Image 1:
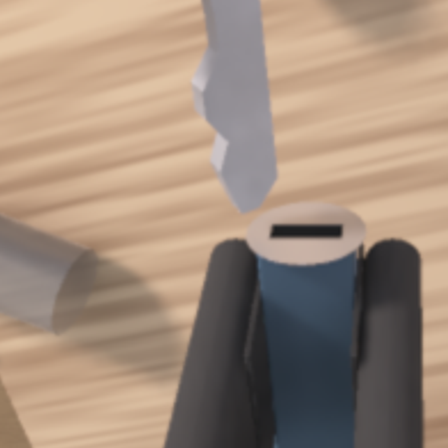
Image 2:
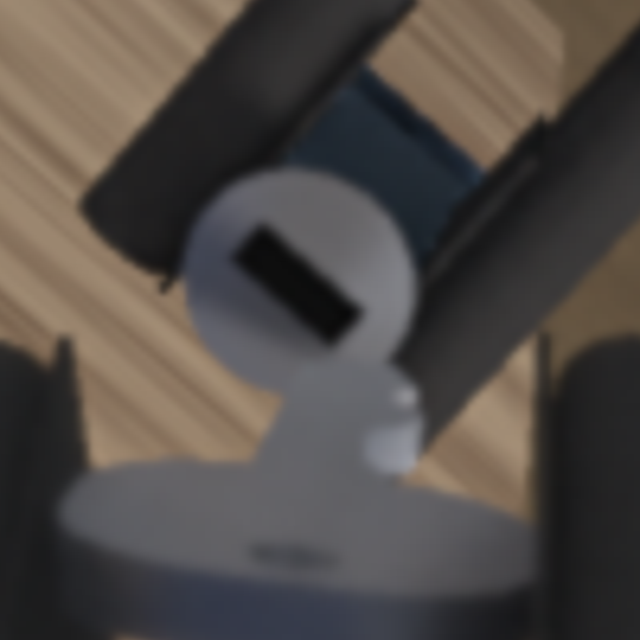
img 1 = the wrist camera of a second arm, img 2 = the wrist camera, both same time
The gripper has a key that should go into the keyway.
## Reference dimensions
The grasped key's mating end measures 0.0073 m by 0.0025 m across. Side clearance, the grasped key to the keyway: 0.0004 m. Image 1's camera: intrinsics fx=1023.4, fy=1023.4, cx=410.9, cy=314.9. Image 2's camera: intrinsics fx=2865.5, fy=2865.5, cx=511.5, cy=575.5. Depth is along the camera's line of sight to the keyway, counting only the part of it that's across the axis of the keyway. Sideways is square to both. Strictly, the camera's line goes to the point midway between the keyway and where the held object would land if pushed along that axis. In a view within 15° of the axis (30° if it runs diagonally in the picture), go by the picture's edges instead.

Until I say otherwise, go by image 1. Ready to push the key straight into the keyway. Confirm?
Not yet. Tilt the key's tail end 7 deg away from the camera, pivoting on its leading end. Twist it 34 deg clockwise, as seen from its tail end. Shift the key 6.4 mm right and 1.6 mm towards the camera. Then guide it straight in.
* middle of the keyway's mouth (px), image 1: (306,232)
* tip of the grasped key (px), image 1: (245,205)
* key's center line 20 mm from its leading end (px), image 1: (223,38)
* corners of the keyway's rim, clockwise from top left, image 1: (271,224), (343,224), (342,239), (268,239)
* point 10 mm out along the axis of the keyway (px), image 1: (300,150)
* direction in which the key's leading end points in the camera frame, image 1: [-0.01, 0.73, 0.68]
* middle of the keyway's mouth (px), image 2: (297,285)
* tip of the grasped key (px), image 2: (369,382)
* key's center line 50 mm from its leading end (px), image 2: (281,612)
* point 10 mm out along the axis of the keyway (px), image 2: (265,331)
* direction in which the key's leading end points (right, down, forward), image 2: [0.02, -0.25, 0.97]
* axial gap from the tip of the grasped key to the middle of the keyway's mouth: 3.1 mm
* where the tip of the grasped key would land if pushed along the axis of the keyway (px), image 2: (377,368)
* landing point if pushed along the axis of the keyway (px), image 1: (248,229)
